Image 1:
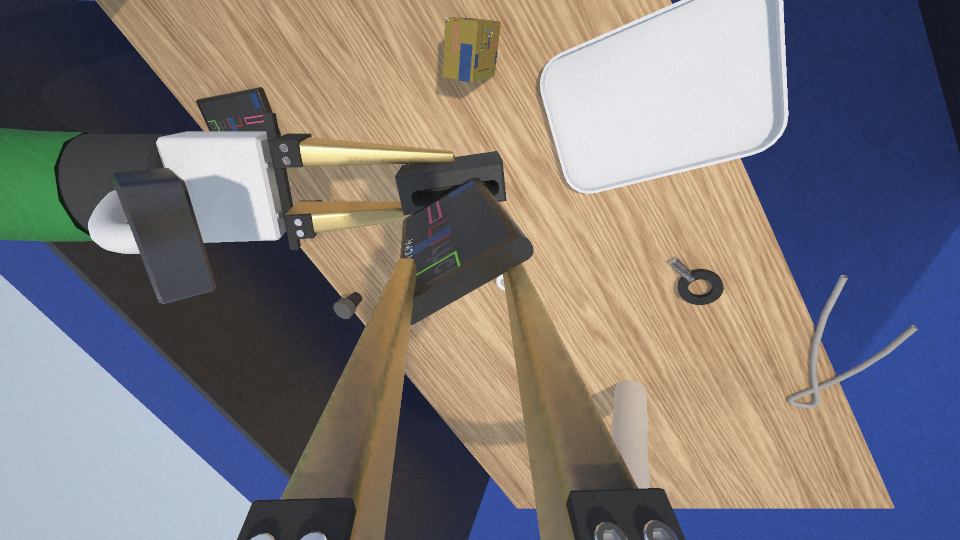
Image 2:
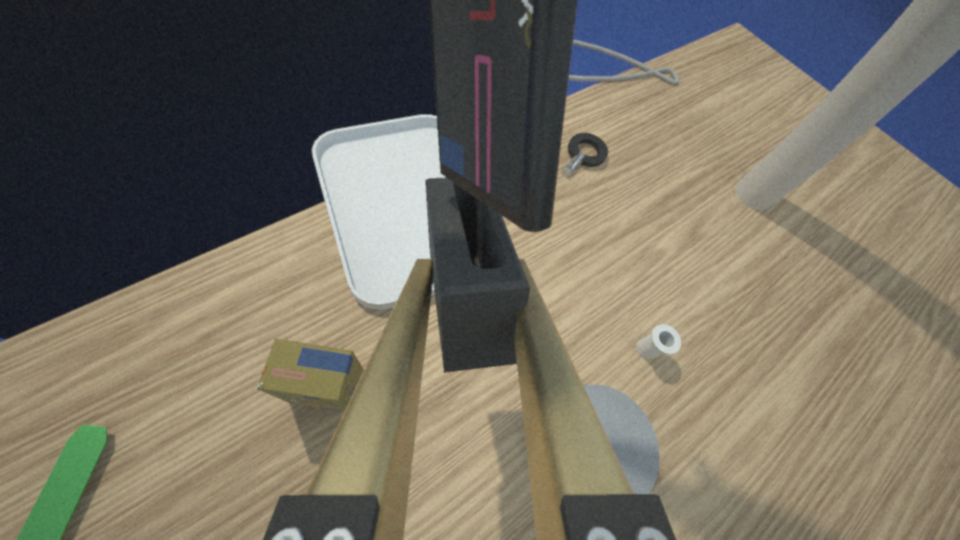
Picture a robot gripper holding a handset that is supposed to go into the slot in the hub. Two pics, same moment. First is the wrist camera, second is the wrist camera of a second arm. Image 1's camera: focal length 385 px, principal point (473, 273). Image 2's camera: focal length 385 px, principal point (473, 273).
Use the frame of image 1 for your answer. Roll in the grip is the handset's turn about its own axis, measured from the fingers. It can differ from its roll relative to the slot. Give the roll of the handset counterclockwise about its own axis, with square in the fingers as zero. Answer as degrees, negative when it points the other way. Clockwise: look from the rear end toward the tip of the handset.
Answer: 29
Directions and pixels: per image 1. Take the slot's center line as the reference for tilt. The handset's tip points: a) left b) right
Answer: a
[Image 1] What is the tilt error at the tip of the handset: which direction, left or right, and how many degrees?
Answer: Left, 6°
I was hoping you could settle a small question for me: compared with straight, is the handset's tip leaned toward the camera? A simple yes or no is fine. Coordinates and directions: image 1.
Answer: No
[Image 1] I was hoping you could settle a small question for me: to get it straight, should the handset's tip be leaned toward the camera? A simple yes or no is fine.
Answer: Yes
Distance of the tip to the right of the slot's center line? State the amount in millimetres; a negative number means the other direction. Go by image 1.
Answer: -8
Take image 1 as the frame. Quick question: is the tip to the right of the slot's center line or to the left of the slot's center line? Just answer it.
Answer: Left
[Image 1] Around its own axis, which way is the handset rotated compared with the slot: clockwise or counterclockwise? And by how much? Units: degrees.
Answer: 21° counterclockwise
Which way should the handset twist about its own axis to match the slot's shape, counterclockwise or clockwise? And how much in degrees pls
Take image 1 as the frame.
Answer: 21° clockwise
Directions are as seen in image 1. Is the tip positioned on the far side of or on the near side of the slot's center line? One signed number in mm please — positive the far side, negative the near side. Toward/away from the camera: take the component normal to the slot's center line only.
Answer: 5
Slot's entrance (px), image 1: (455, 193)
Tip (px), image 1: (442, 204)
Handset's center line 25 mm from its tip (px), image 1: (445, 215)
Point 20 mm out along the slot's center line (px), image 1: (454, 201)
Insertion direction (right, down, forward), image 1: [-0.03, -0.45, 0.89]
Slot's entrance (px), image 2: (475, 217)
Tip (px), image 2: (488, 194)
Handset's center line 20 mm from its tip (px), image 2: (488, 135)
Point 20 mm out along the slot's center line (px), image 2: (477, 168)
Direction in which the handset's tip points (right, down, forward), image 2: [0.01, 0.82, 0.57]
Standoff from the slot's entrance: 14 mm
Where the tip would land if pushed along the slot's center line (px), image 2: (486, 229)
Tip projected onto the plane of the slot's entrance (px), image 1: (443, 198)
